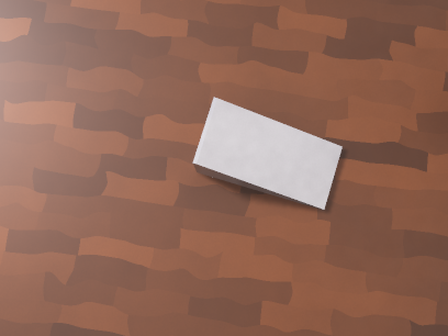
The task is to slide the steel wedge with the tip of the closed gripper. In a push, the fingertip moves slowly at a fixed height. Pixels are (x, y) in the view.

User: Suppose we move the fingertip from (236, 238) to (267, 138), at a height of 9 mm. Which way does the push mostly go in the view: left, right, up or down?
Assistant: up

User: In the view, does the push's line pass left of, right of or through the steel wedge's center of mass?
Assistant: Right of it

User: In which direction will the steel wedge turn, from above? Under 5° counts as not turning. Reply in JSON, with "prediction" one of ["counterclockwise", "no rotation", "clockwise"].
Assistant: {"prediction": "counterclockwise"}
